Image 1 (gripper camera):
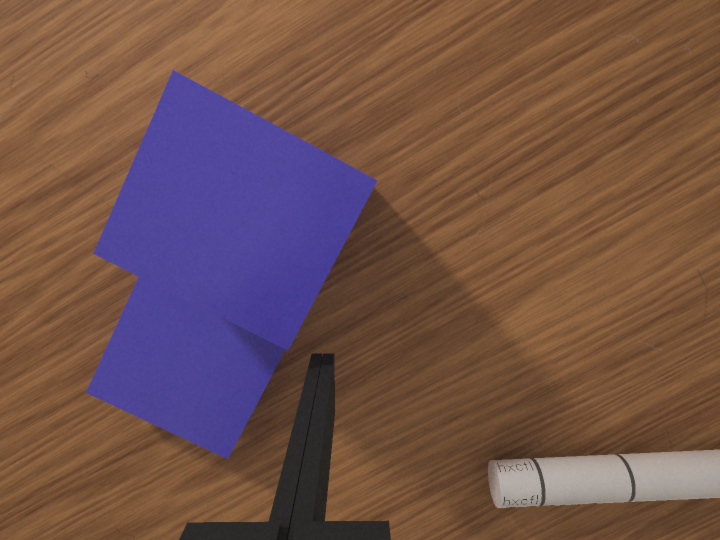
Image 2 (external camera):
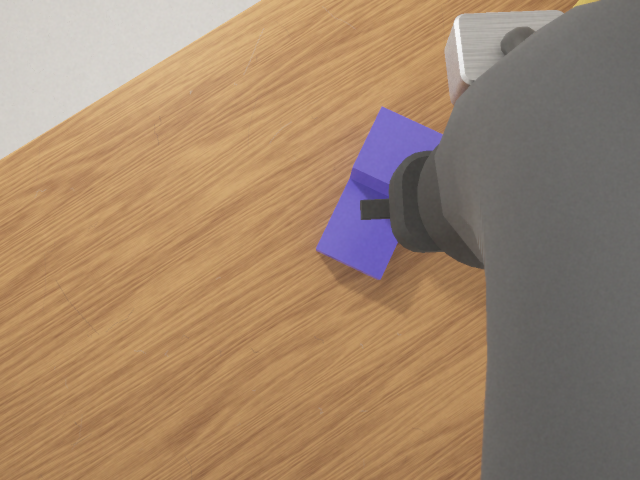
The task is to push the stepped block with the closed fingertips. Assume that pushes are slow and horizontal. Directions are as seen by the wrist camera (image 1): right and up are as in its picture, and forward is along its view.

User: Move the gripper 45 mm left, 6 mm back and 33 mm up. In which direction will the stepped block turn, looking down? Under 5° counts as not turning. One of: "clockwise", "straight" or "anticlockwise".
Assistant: straight
